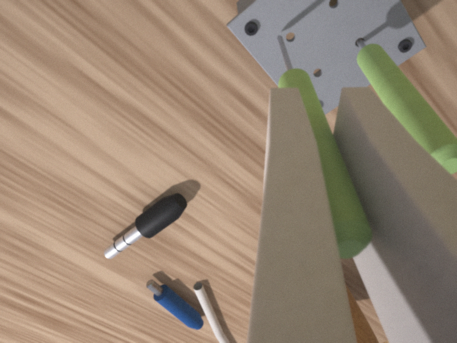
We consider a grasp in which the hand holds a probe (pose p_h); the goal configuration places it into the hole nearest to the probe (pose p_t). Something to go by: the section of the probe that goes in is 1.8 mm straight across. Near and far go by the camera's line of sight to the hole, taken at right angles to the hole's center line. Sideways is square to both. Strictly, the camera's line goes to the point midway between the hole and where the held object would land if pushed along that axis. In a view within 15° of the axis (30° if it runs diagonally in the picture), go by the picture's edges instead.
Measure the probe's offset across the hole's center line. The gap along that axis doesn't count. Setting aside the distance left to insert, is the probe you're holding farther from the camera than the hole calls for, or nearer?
Nearer

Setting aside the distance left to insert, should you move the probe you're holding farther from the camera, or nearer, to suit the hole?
Farther

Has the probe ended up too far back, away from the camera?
No

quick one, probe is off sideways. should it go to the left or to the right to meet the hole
to the right

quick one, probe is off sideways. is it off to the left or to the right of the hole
to the left
